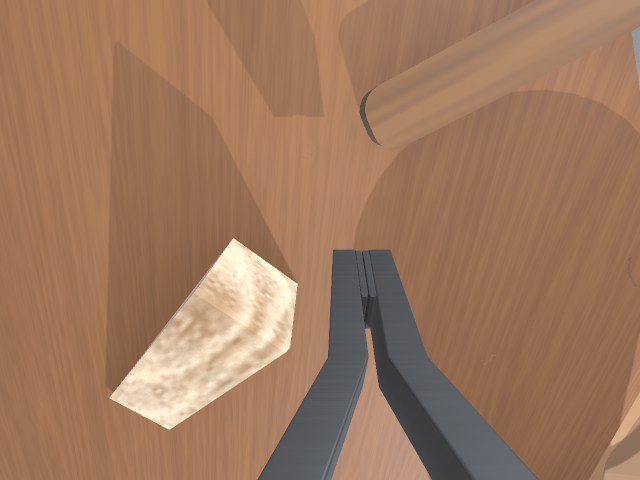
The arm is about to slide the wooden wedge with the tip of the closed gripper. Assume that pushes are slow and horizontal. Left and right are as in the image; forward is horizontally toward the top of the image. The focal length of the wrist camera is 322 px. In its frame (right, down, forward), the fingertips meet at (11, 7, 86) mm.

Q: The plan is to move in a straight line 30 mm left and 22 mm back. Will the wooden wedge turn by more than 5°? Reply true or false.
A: false

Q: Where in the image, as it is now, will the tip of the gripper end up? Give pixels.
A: (254, 335)

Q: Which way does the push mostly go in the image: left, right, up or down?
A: left

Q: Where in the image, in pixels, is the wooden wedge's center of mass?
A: (206, 340)

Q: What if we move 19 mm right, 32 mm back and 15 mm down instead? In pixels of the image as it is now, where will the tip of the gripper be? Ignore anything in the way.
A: (405, 333)
